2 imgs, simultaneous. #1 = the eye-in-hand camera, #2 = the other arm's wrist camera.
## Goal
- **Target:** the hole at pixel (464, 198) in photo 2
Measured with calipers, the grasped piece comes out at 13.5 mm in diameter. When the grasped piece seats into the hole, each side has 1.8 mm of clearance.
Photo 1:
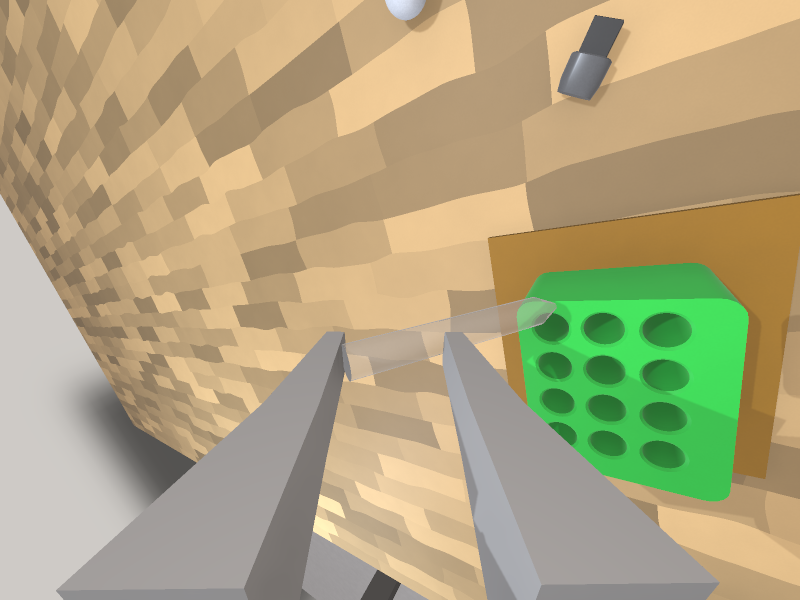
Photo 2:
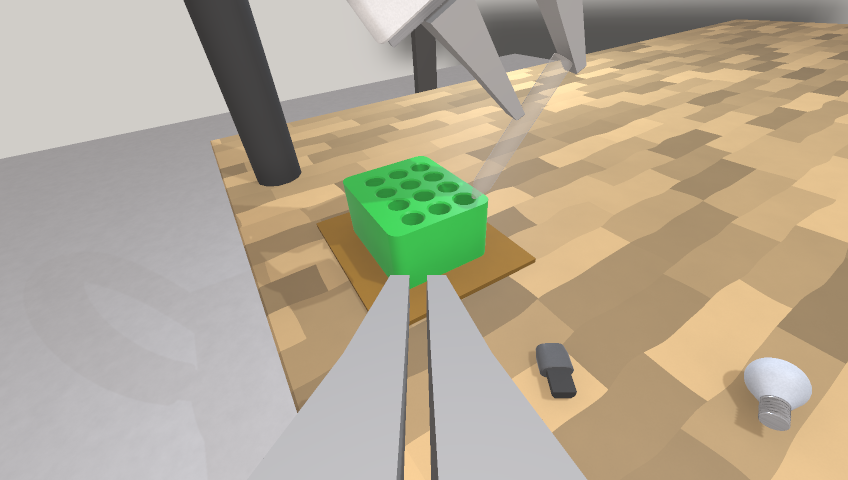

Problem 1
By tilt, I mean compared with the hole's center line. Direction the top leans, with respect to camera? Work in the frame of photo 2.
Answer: Away from the camera.
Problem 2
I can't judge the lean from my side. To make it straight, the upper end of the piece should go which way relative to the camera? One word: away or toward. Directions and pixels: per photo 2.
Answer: toward
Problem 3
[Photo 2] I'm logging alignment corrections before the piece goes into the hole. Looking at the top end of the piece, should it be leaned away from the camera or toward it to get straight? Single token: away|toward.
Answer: toward
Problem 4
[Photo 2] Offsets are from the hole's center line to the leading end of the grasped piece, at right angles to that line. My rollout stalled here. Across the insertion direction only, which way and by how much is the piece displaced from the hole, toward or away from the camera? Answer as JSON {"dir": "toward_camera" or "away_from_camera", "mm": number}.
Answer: {"dir": "toward_camera", "mm": 16}
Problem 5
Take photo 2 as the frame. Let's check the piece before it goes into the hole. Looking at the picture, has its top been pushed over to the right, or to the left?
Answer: Right
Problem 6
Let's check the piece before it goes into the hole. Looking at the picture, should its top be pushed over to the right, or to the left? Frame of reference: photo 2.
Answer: Left
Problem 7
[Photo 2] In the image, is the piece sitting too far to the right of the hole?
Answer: Yes
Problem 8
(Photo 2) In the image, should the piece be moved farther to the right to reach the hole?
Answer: No
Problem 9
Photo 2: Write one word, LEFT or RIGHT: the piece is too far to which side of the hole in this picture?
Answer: RIGHT
